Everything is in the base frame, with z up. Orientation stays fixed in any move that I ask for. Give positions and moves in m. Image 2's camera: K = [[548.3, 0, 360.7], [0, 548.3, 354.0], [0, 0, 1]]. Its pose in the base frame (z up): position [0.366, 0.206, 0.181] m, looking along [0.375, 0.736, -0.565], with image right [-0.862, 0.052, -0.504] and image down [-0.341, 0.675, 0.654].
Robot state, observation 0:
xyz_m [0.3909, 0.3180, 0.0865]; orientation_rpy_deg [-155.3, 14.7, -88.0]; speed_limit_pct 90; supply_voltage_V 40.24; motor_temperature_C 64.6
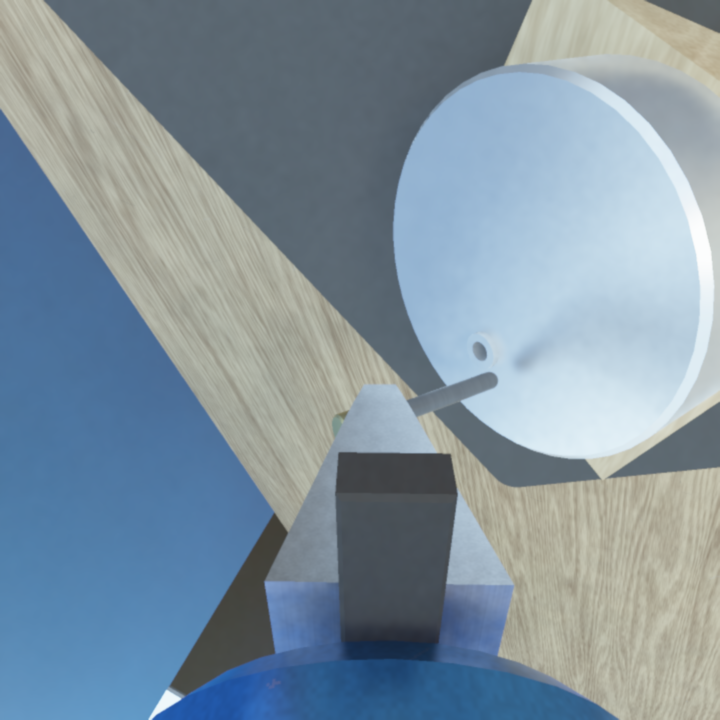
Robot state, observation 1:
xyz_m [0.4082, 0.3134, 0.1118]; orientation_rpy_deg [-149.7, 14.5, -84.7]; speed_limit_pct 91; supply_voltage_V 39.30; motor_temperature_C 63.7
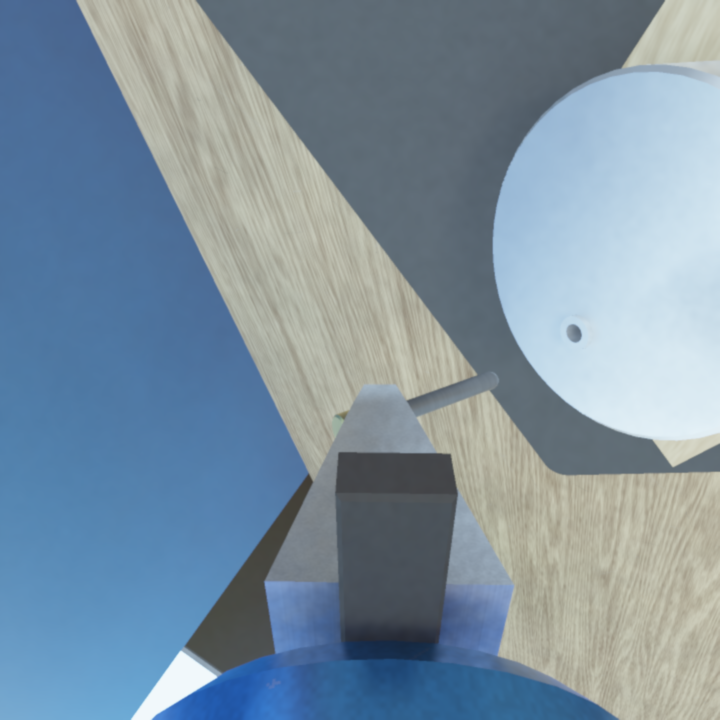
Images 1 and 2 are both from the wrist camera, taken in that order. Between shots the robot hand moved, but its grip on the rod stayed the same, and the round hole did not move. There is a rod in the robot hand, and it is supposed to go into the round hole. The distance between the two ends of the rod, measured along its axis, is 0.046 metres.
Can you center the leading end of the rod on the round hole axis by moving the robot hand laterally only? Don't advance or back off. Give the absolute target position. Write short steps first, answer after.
Now at [0.4082, 0.3134, 0.1118]
Move by [0.0037, -0.0015, -0.0025]
x: 0.4082 + 0.0037 = 0.4119
y: 0.3134 - 0.0015 = 0.3119
z: 0.1118 - 0.0025 = 0.1093
=> [0.4119, 0.3119, 0.1093]

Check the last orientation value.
[-149.7, 14.5, -84.7]

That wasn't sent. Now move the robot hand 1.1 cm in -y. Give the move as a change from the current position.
[0.0000, -0.0110, 0.0000]
